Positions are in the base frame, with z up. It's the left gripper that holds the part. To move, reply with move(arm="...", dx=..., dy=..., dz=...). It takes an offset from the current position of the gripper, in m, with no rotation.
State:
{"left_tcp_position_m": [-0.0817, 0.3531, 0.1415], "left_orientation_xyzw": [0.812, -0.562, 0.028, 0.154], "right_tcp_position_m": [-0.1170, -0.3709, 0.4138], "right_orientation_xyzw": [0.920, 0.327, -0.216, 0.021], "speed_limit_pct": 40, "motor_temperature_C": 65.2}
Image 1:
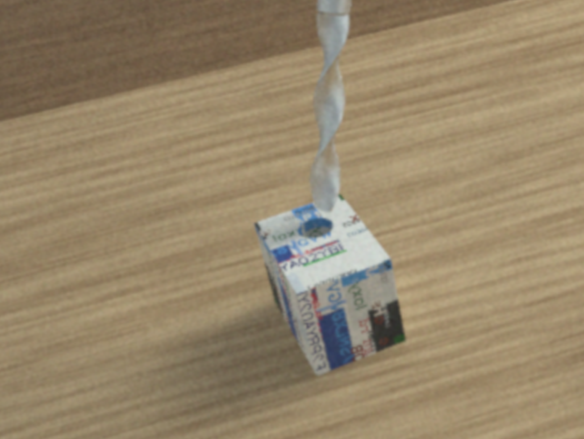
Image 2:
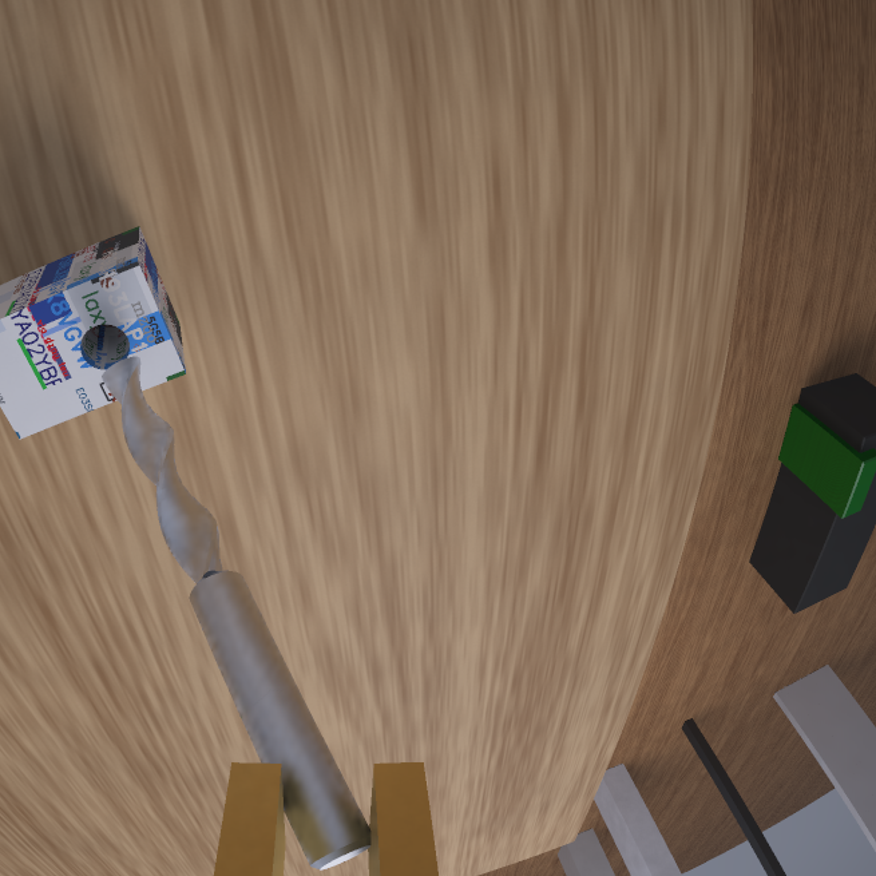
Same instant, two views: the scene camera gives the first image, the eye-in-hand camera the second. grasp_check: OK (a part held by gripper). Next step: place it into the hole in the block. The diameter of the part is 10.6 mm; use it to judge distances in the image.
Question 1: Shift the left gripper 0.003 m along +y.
move(arm="left", dx=0.0000, dy=0.0030, dz=0.0000)
